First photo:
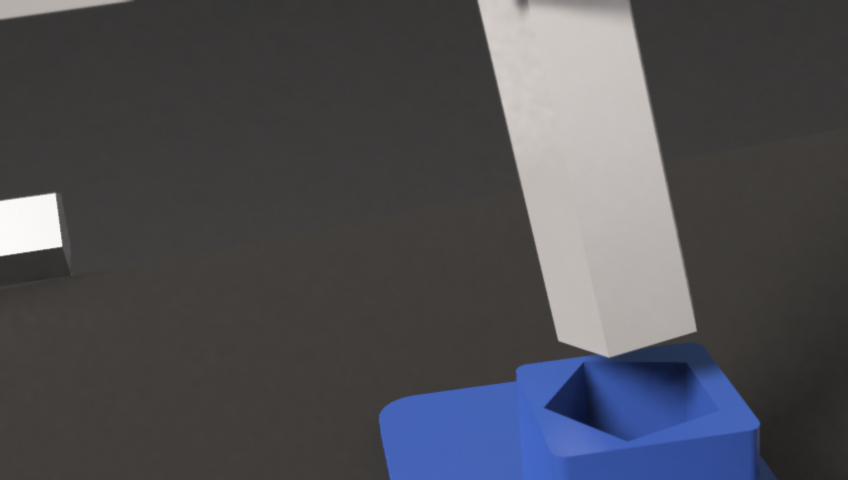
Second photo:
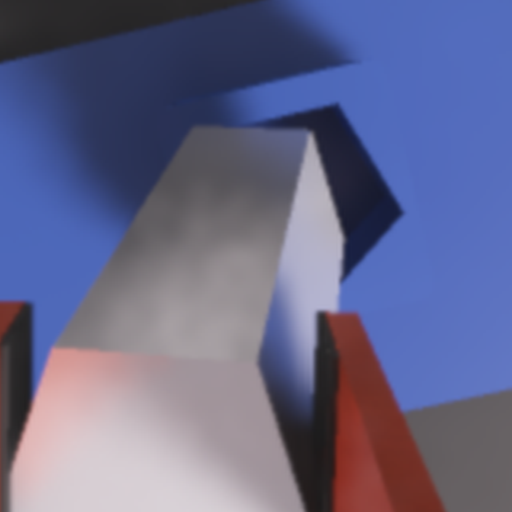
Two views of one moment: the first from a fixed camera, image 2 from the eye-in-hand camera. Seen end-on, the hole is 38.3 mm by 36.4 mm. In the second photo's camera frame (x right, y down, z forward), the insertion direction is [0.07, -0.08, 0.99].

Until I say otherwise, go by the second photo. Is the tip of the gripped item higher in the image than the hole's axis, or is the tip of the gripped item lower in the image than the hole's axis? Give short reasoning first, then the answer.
Tip at (250, 205), hole at (294, 203)
Gap along the axis ≈ 12.8 mm
Pushed straight in, it lands at (249, 197)
Its miss has a component of 5.1 px up in the image
Scale that way ≈ 5.38 px/mm
Offset = 5.1 / 5.38 = 0.9 mm
Final answer: higher

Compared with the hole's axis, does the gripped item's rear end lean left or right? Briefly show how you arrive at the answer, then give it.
Tip at (250, 205)
50 mm back along its center line: (214, 307)
If it were straight, that would be at (254, 247)
The difference has a component of 39.6 px left
At about 7.35 px/mm, that's 39.6 / 7.35 = 5.4 mm
Its rear end leans asin(5.4 / 50) = 6° that way, so its tip points right
Final answer: left

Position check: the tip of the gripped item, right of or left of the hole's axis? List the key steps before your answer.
Tip at (250, 205), hole at (294, 203)
Gap along the axis ≈ 12.8 mm
Pushed straight in, it lands at (249, 197)
Its miss has a component of 45.6 px left
Scale that way ≈ 5.44 px/mm
Offset = 45.6 / 5.44 = 8.4 mm
Final answer: left

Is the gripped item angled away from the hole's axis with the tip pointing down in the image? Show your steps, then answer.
Tip at (250, 205)
50 mm back along its center line: (214, 307)
If it were straight, that would be at (254, 247)
The difference has a component of 62.4 px down in the image
At about 7.26 px/mm, that's 62.4 / 7.26 = 8.6 mm
Its rear end leans asin(8.6 / 50) = 10° that way, so its tip points up in the image
Final answer: no

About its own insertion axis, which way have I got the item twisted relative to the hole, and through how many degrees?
Clockwise, through 15 degrees.

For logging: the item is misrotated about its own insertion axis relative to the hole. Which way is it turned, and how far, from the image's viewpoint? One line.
clockwise 15 degrees
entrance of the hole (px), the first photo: (631, 395)
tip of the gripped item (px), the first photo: (633, 327)
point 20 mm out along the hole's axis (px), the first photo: (629, 314)
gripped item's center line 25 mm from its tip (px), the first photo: (609, 222)
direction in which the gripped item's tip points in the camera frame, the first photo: [0.24, 0.94, 0.24]
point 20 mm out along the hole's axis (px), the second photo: (300, 216)
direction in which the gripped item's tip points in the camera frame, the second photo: [0.18, -0.25, 0.95]
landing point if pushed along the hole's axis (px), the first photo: (634, 377)
